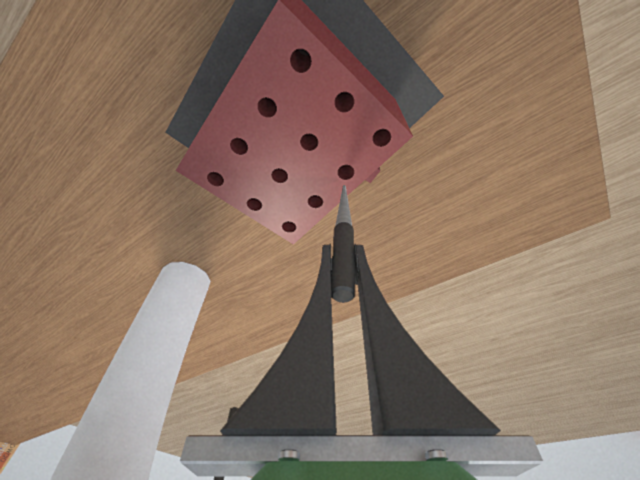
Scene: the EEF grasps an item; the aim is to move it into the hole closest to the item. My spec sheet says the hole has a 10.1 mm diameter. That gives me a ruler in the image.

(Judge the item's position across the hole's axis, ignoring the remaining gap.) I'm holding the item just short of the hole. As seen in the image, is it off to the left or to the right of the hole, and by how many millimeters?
To the left, 1.5 mm

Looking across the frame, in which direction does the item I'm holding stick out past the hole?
To the left.

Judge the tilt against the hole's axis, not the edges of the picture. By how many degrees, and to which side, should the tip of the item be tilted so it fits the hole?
1.9° to the left

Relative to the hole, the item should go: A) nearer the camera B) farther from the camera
A

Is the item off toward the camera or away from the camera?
away from the camera

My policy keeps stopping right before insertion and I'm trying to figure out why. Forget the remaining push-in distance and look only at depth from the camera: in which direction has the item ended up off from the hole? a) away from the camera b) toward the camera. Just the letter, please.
a
